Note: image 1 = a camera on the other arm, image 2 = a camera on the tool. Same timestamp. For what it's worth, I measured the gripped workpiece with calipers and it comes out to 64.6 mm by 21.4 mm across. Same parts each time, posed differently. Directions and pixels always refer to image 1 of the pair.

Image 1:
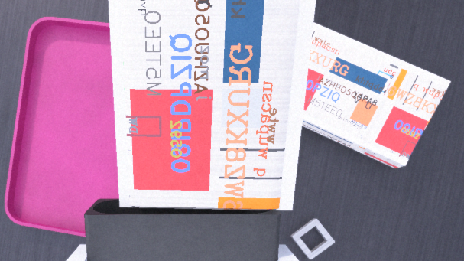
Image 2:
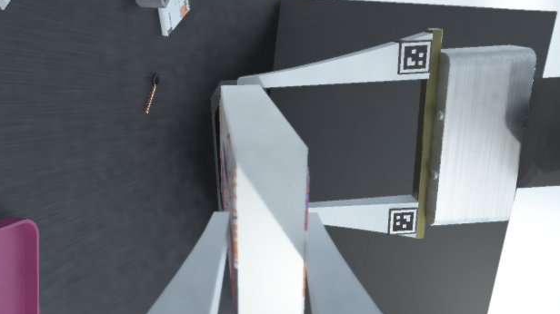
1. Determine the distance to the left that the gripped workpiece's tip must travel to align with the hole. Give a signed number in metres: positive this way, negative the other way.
0.008
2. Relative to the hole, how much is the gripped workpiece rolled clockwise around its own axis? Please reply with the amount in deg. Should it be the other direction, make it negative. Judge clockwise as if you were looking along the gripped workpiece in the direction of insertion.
3
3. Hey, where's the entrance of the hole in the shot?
(181, 205)
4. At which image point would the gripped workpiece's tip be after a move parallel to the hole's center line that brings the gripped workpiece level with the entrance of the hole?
(203, 205)

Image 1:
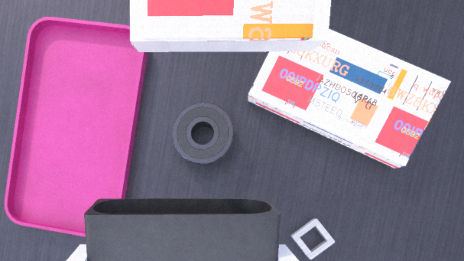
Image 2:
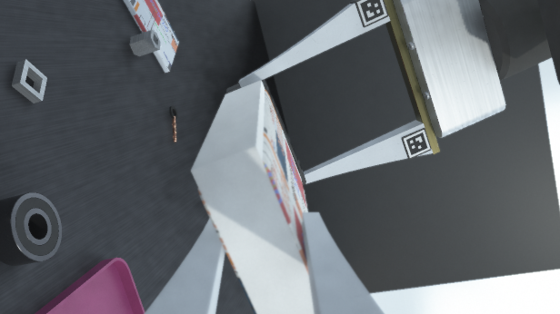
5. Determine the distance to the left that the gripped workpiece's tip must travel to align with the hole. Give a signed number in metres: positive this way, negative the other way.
0.015
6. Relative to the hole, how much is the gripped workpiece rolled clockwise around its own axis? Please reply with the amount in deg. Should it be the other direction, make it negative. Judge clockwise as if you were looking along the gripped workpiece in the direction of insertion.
2
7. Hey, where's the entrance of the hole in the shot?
(181, 205)
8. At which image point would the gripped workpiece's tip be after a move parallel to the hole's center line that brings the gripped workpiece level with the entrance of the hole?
(220, 208)

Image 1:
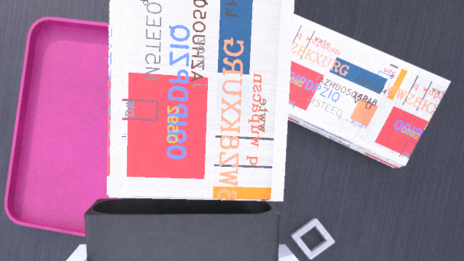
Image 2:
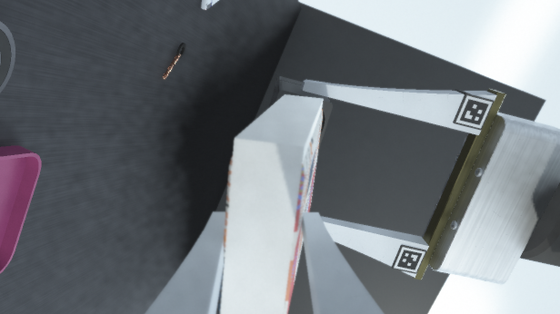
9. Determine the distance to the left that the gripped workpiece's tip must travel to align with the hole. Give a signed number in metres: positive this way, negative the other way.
0.004
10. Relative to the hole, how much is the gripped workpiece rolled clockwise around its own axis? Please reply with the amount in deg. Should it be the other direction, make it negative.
-10
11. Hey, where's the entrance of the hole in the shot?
(181, 205)
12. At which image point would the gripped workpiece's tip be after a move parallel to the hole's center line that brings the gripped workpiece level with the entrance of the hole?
(192, 208)

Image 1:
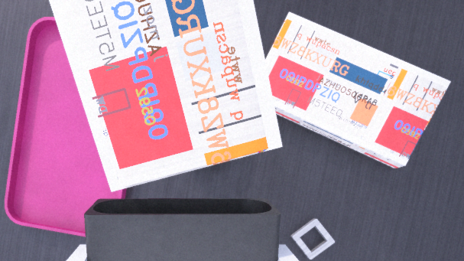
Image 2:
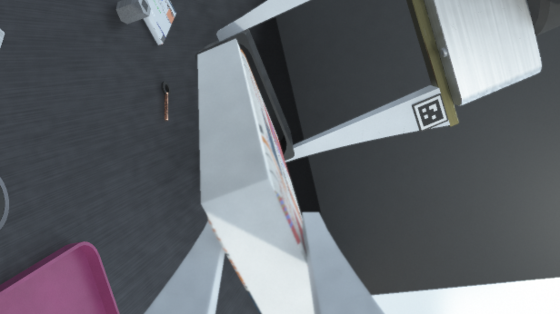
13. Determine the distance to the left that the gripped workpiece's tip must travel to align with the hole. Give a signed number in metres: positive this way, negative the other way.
0.004
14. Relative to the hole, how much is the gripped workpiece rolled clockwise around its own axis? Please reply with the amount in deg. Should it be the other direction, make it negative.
2
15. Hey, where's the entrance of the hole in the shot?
(181, 205)
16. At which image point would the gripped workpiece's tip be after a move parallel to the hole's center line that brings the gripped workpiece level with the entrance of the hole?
(193, 205)
